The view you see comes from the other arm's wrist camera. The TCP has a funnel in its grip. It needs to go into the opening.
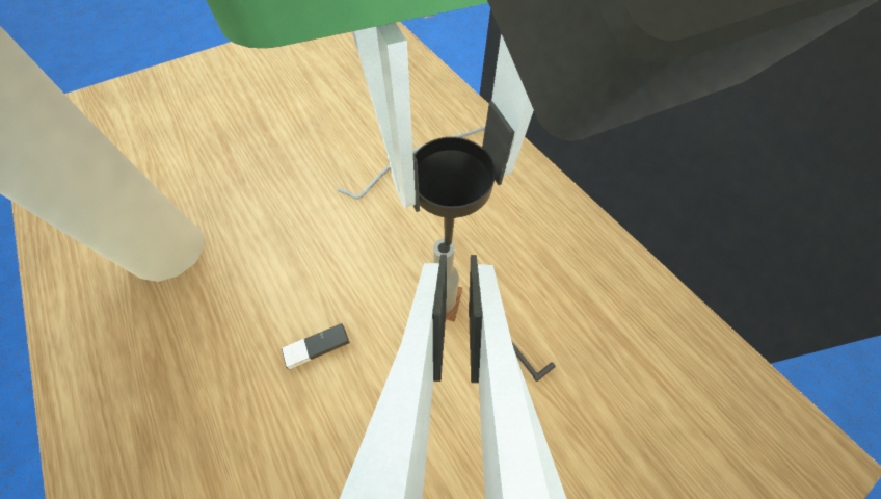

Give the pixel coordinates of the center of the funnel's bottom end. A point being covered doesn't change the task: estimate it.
(448, 242)
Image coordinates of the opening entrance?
(444, 247)
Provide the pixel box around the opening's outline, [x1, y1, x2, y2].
[437, 242, 450, 253]
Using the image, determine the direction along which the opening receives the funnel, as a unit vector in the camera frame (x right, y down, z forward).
[-0.02, 0.49, 0.87]
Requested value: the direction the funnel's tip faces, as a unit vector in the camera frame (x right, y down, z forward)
[0.00, 0.41, 0.91]
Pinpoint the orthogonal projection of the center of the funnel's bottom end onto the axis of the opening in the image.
(444, 243)
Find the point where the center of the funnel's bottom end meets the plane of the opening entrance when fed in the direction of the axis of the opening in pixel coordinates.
(447, 245)
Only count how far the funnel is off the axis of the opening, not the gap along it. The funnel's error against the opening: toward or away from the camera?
Away
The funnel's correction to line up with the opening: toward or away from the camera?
Toward
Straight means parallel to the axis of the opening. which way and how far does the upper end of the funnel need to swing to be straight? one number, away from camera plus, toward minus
+5°
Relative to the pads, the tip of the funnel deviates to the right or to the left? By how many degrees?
3° right
